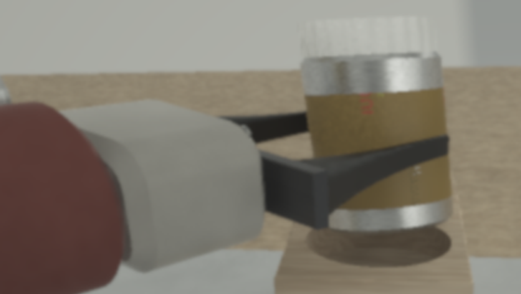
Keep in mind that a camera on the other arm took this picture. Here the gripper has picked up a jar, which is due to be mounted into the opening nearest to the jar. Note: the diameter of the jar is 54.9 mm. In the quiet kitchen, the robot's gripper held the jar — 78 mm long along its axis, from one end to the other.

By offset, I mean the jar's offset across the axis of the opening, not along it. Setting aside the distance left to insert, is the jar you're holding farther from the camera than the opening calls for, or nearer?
Farther

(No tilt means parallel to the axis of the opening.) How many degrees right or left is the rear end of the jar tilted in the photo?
6° left.

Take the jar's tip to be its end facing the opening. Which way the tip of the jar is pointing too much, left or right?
It points too much to the right.

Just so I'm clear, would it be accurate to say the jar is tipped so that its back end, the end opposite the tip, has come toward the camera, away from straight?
No

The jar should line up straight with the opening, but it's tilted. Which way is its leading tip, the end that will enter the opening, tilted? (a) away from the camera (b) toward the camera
b

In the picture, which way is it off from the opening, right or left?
right

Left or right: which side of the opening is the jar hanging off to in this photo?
right

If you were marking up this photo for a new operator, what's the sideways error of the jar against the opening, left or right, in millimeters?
Right, 4 mm
